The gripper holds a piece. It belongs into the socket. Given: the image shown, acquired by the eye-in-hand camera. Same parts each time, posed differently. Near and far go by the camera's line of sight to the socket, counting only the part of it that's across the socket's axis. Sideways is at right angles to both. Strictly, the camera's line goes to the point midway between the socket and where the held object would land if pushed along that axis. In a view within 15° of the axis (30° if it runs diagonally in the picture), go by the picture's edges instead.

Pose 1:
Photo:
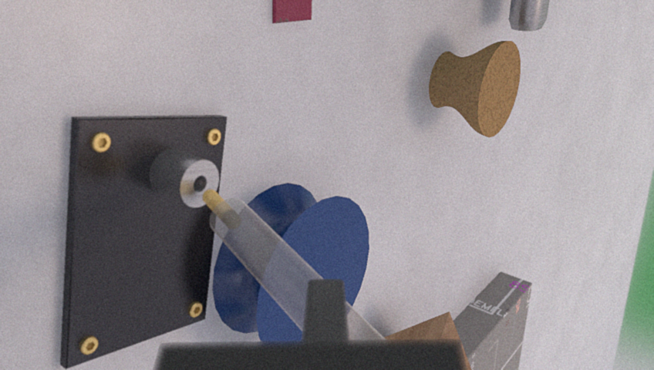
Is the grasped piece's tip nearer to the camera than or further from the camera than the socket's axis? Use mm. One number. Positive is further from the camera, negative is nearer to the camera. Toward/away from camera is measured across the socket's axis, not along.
1.4

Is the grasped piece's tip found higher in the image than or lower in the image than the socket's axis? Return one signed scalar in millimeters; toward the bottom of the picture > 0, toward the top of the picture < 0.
1.8

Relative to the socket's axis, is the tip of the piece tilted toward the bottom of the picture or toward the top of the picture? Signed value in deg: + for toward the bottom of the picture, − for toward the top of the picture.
-14

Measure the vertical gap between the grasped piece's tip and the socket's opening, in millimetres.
2.8

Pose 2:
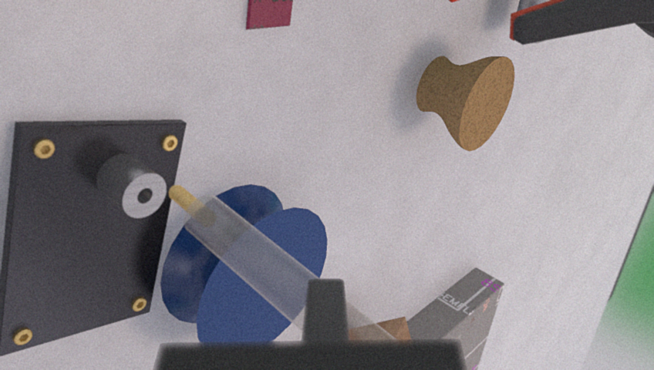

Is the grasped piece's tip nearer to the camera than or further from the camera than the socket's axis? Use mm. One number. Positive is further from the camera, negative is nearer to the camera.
-3.4

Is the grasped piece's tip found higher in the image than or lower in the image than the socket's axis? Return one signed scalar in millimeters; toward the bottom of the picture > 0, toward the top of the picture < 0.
-5.4

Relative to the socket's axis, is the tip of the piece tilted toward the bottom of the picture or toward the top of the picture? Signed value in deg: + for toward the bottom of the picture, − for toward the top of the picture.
-3

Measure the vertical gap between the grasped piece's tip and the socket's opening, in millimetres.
10.7

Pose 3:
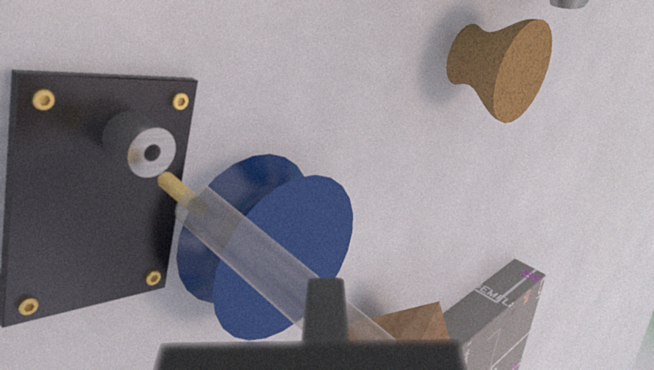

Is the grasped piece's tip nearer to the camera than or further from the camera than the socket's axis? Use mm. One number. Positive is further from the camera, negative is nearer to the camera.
2.1

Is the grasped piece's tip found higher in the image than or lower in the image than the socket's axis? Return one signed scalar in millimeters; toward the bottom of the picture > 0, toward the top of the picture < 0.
3.3

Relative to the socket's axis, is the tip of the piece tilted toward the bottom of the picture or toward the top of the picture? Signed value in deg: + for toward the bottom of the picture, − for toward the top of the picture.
-4

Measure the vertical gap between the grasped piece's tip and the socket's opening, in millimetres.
6.2

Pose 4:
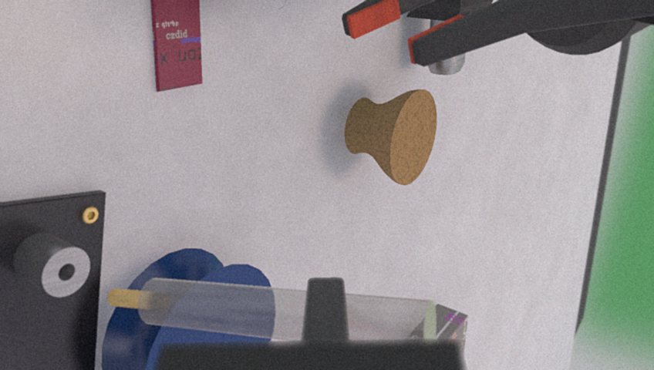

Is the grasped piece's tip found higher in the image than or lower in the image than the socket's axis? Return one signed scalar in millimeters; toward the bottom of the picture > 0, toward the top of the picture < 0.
0.0

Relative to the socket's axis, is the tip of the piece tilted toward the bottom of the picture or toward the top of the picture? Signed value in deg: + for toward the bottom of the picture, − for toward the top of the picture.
17

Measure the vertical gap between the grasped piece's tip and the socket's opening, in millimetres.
17.9

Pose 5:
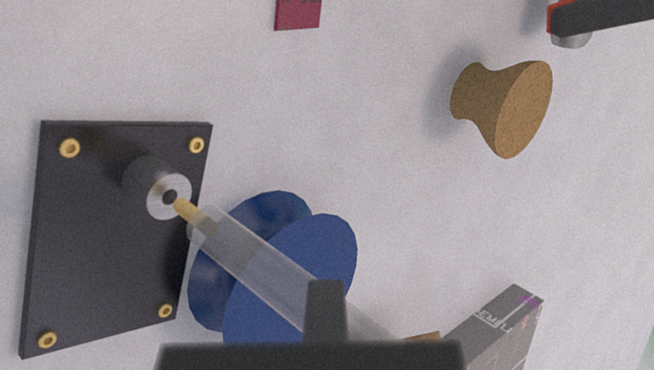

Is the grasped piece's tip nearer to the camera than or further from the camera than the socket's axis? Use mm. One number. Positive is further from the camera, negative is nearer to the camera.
0.0

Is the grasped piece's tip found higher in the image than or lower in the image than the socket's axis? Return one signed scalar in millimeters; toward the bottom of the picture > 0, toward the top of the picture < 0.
0.0

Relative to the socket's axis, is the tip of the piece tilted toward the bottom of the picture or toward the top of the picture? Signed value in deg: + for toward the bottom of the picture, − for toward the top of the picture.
0

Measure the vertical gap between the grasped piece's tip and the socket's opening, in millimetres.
4.1

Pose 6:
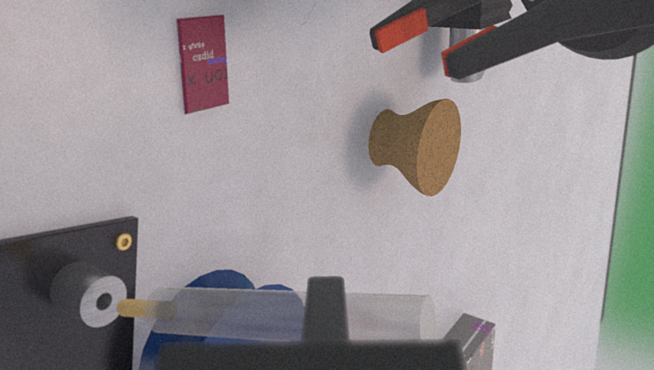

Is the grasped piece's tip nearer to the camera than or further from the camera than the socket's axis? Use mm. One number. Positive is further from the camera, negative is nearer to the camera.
-1.2

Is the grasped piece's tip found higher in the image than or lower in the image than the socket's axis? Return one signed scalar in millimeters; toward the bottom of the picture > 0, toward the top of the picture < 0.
-0.7

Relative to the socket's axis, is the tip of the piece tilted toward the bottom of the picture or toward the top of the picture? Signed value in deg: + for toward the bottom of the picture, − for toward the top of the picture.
17

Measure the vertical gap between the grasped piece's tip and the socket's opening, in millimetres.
7.6

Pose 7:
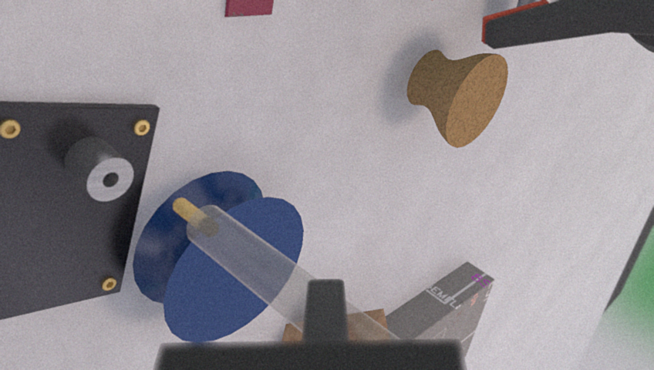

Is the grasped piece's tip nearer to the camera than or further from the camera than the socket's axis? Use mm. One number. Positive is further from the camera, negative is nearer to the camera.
3.8

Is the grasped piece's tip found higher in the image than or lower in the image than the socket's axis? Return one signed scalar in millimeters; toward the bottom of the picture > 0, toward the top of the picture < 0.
-7.0

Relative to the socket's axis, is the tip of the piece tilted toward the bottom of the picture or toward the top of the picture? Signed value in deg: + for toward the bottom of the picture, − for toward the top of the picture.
3

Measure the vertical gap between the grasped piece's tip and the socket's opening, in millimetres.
19.5

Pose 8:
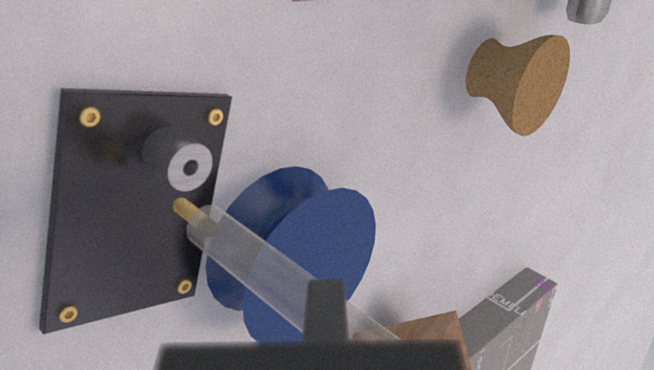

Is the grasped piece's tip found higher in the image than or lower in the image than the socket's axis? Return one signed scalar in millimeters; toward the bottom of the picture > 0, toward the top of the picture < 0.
9.0

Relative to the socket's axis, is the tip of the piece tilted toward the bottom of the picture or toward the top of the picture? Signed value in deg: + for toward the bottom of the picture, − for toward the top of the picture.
0

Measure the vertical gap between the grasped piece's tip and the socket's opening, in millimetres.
1.7
